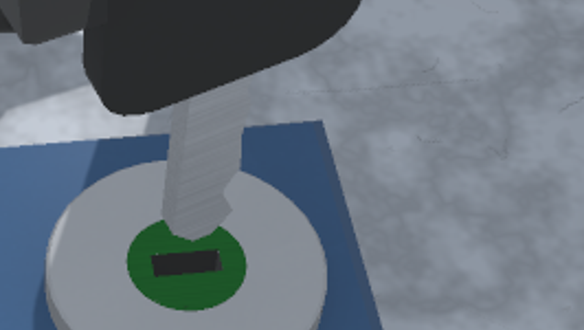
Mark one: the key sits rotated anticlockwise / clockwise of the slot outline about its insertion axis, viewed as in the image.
anticlockwise
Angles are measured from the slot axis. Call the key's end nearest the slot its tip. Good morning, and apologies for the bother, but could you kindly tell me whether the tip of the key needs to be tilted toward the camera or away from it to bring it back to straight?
Toward
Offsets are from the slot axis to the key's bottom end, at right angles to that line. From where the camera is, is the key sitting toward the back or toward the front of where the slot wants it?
front
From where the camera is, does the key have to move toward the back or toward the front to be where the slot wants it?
back
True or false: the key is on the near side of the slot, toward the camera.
True
